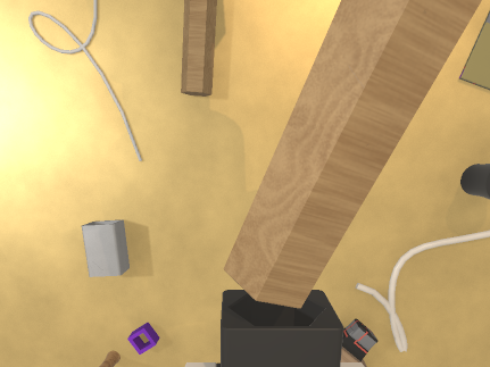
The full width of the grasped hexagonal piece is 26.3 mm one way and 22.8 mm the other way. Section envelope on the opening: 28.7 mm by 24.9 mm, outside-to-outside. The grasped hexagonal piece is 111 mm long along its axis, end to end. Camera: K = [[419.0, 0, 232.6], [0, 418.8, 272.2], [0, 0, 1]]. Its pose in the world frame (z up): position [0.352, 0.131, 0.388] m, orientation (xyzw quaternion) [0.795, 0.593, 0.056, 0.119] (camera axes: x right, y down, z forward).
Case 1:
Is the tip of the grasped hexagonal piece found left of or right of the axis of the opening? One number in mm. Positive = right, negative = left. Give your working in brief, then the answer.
Leading end at (266, 279), opening at (277, 306)
Gap along the axis ≈ 10.9 mm
Pushed straight in, it lands at (265, 315)
Its miss has a component of 11.9 px left
Scale that way ≈ 3.44 px/mm
Offset = 11.9 / 3.44 = 3.5 mm
=> -3.5

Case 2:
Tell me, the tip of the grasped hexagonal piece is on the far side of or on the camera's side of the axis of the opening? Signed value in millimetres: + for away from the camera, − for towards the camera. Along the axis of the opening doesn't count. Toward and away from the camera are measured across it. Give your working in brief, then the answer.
Leading end at (266, 279), opening at (277, 306)
Gap along the axis ≈ 10.9 mm
Pushed straight in, it lands at (265, 315)
Its miss has a component of 9.3 px towards the camera
Scale that way ≈ 1.39 px/mm
Offset = 9.3 / 1.39 = 6.7 mm
=> -6.7

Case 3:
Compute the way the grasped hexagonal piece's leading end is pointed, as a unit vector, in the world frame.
[0.74, -0.62, -0.26]

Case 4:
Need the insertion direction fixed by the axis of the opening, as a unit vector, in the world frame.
[0.95, -0.29, -0.07]

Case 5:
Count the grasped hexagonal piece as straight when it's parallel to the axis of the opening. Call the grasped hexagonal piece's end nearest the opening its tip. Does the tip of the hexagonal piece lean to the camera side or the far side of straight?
It leans to the far side, by 11°.

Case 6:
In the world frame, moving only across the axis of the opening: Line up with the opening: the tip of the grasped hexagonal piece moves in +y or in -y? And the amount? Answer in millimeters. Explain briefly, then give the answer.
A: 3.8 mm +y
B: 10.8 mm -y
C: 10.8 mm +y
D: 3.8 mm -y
Move right ≈ 3.5 mm, along [0.30, 0.95, 0.05]
Move away from the camera ≈ 6.7 mm, along [-0.05, 0.07, -1.00]
y: 3.5 × 0.95 + 6.7 × 0.07 = 3.8 mm
=> A

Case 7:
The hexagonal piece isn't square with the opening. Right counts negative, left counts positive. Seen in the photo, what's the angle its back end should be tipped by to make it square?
22°

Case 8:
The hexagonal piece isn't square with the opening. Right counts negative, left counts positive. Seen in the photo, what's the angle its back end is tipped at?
-22°

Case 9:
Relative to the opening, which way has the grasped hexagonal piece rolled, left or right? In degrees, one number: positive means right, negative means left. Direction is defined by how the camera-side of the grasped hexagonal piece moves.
+15

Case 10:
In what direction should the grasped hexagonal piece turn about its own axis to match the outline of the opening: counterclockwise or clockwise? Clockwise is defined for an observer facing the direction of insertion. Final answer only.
clockwise

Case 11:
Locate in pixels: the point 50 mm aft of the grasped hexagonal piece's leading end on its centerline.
(357, 100)

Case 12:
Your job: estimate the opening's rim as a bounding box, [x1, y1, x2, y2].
[232, 291, 323, 325]

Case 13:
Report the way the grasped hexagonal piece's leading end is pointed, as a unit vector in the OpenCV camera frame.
[-0.36, 0.79, 0.50]

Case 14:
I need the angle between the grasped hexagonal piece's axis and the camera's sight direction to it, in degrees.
61°

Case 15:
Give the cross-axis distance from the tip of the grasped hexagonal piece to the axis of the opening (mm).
7.5 mm
